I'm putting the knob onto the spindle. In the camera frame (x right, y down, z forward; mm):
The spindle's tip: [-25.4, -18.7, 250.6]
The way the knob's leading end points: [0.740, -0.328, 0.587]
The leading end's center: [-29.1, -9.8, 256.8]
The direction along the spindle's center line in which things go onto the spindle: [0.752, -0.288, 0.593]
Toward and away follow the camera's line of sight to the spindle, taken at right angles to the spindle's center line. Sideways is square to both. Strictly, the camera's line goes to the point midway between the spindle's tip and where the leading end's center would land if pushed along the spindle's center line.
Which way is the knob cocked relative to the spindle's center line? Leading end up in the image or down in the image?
Up

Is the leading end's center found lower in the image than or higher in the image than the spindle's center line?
Lower

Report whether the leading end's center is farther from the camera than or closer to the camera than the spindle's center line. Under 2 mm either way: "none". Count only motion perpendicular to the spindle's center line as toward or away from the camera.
Farther
